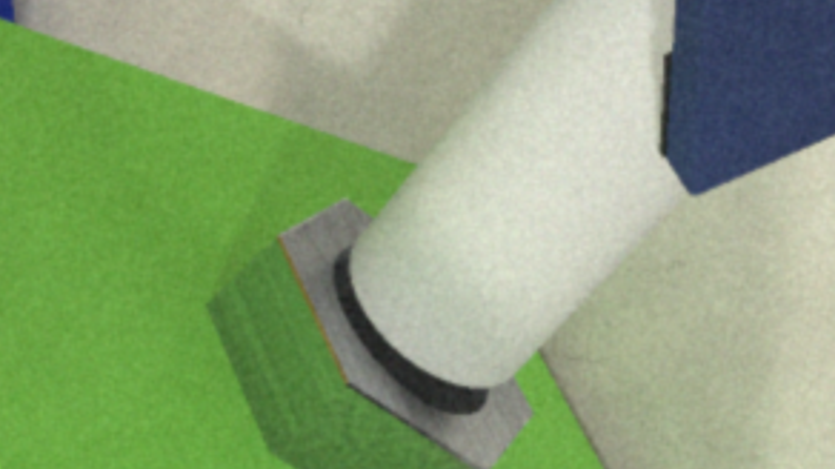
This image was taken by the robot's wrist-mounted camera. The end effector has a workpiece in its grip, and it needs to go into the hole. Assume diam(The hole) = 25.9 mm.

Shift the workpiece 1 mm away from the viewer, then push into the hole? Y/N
No. That move goes the wrong way. Swing the workpiece's rear end 6 degrees toward the bottom of the picture and 10 degrees away from the viewer, pivoting on its tip. Shift the workpiece 1 mm toward the viewer. Then slide it straight in.
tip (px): [438, 304]
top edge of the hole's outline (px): [343, 249]
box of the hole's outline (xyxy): [333, 245, 488, 415]
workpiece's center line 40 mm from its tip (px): [638, 77]
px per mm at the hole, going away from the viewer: 3.6
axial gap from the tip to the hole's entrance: 4 mm
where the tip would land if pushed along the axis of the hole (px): [415, 324]
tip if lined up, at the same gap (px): [435, 308]
